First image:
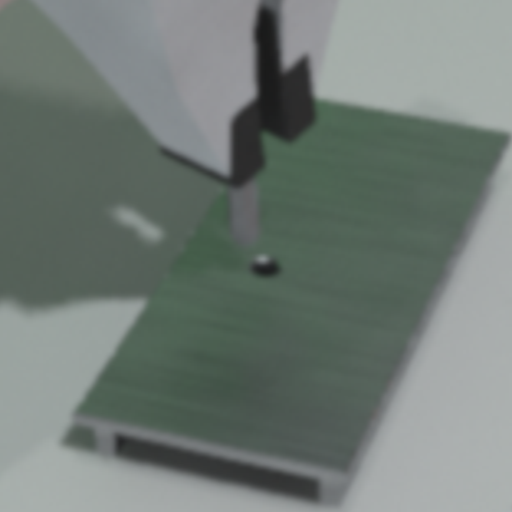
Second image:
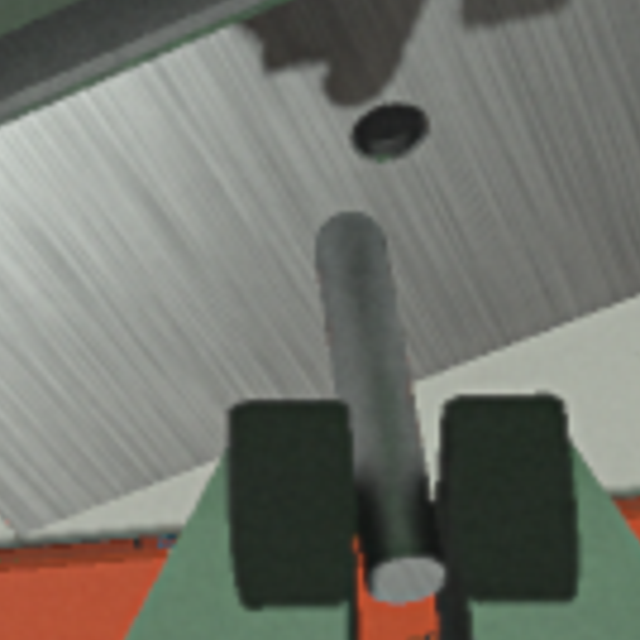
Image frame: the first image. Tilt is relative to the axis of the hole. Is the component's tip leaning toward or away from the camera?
It's leaning away from the camera.
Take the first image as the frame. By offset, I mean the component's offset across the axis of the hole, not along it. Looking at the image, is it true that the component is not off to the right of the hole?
Yes
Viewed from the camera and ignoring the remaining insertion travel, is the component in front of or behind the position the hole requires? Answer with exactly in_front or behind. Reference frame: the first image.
in_front
